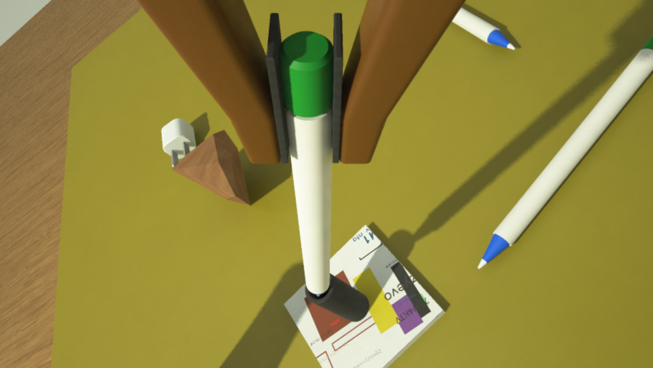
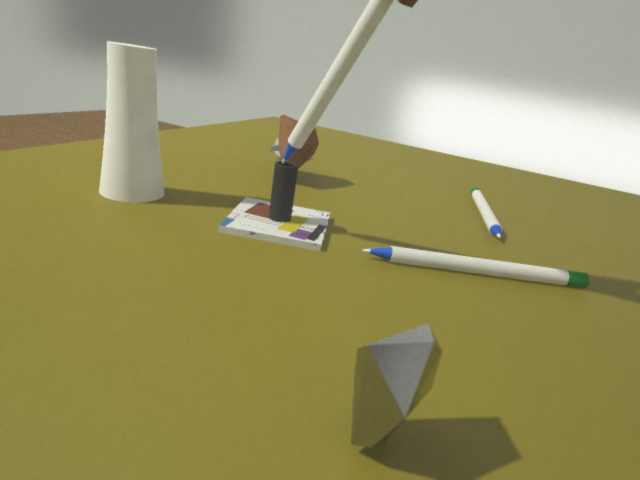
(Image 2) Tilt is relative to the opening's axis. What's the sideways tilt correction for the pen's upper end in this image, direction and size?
Left, 20°
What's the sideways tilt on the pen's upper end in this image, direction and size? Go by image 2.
Right, 20°
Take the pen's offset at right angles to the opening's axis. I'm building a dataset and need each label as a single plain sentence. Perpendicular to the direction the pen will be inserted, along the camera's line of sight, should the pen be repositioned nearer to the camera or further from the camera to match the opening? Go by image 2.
It should be repositioned further from the camera.
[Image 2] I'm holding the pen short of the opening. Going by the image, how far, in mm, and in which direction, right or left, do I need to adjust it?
3 mm, right
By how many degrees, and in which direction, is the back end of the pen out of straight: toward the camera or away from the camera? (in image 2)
21°, toward the camera
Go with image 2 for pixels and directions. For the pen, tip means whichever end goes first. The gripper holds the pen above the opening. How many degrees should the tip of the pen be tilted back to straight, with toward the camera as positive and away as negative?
+21°
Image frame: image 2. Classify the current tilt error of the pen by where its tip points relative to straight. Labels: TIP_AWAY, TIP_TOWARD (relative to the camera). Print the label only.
TIP_AWAY
